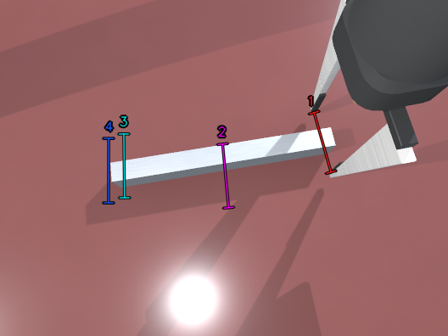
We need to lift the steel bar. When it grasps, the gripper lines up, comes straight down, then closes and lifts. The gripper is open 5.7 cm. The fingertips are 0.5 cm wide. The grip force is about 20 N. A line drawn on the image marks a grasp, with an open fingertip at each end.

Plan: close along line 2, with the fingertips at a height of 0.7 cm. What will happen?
It's held firmly, and lifts cleanly.
